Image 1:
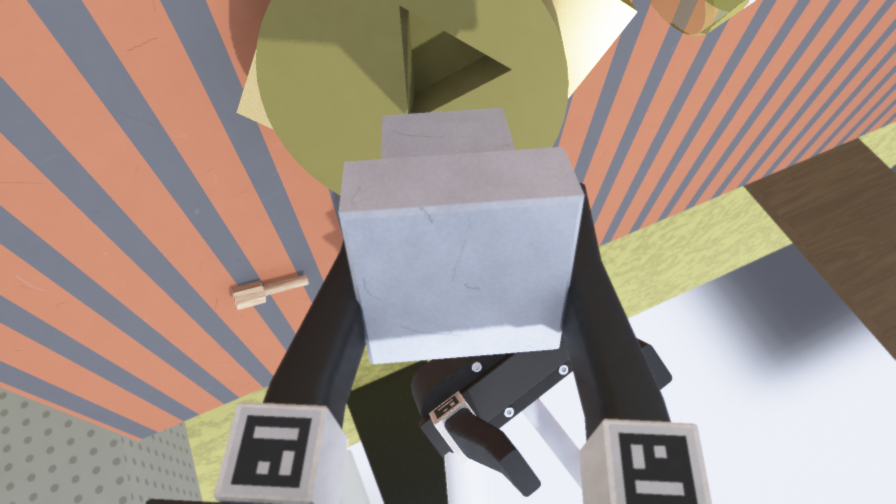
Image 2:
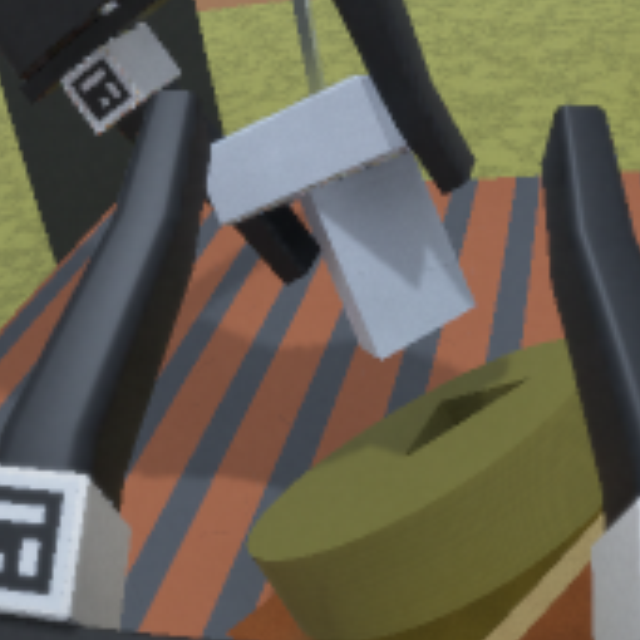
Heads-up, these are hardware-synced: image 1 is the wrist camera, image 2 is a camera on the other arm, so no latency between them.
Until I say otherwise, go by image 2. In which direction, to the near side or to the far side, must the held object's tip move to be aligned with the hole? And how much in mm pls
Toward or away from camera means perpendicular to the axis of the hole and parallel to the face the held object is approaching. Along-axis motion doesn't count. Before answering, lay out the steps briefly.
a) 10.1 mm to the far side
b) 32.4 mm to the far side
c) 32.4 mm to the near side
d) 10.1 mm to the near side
Image 2: leading end at (405, 337), hole at (458, 412)
Image 1: leading end at (443, 142), hole at (440, 69)
Let g be the gap along the axis, d the offset away from image 2's camera, and s the offset to the right in image 2
s ≈ -1.7 mm
In image 2 it looks 22.9 mm out along the axis: 0.97 g + 0.23 d = 22.9
In image 1 it looks 20.1 mm out along the axis: 0.45 g - 0.75 d - 0.49 s = 20.1
Solving: g = 26.0 mm, d = -10.1 mm
Answer: a

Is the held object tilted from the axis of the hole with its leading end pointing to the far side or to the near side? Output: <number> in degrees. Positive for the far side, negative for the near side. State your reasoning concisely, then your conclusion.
If it were straight, the held object would be seen about 82° from end-on
It's seen about 81° from end-on
Its rear end leans 82 - 81 = 1° to the near side, so its leading end points to the far side
Answer: +1

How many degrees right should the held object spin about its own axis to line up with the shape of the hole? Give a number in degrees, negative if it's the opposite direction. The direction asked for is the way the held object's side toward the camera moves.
-31

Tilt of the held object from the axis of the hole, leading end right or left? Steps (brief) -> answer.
Leading end at (405, 337)
50 mm back along its center line: (328, 152)
If it were straight, that would be at (303, 165)
The difference has a component of 28.3 px right
At about 4.01 px/mm, that's 28.3 / 4.01 = 7.1 mm
Its rear end leans asin(7.1 / 50) = 8° that way, so its leading end points left
Answer: left
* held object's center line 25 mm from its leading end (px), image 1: (450, 191)
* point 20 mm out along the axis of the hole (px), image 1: (435, 101)
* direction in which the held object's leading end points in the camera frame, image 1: [-0.08, -0.67, 0.74]
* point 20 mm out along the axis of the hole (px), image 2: (420, 348)
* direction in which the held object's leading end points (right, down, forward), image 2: [0.39, 0.92, 0.02]
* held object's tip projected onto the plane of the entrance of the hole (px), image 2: (457, 423)
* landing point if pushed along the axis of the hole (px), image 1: (448, 97)
